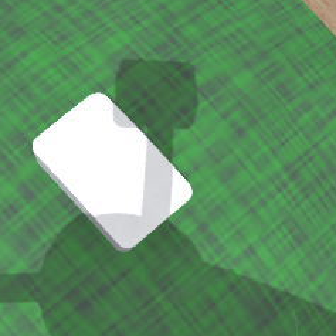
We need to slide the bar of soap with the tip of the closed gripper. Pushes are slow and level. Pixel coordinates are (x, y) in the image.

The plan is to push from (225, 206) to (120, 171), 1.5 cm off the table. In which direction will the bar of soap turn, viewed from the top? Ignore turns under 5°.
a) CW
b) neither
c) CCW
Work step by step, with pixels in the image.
In the image, it goes mostly left.
The center of mass is at (111, 172).
The push's line passes through the center of mass.
Pushing left, through the center of mass, slides it with almost no turn.
Answer: b
